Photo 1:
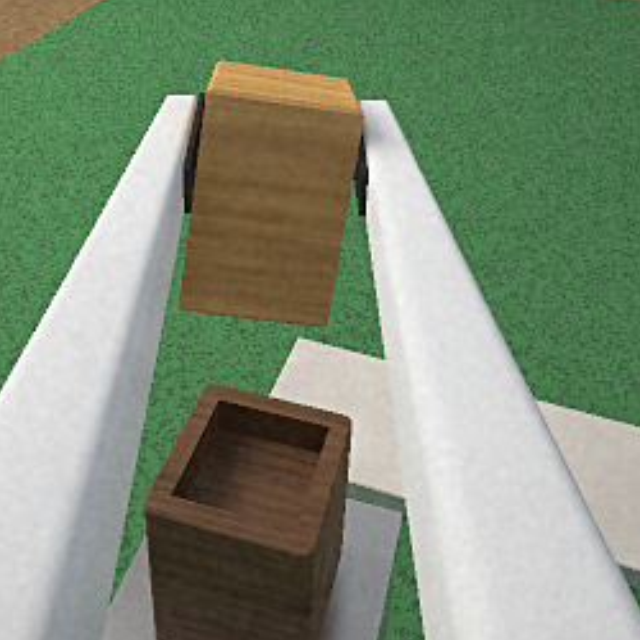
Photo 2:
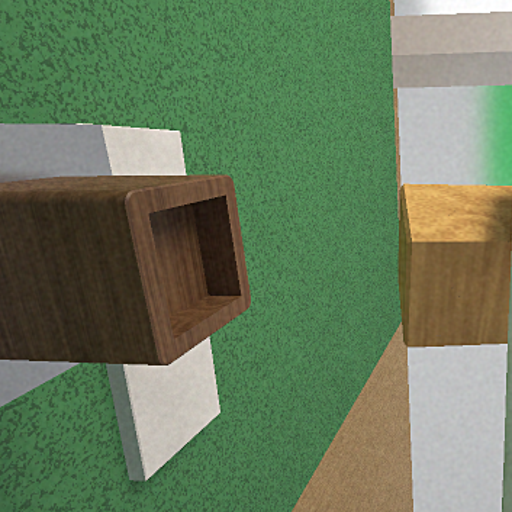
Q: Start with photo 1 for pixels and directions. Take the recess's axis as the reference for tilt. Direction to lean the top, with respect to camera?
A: Toward the camera.

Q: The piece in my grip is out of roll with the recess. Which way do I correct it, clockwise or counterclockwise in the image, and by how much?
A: Clockwise, by 17.2°.

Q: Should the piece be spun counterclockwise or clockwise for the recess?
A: Clockwise

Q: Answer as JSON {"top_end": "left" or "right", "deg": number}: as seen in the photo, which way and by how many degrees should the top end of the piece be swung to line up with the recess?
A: {"top_end": "left", "deg": 7.7}
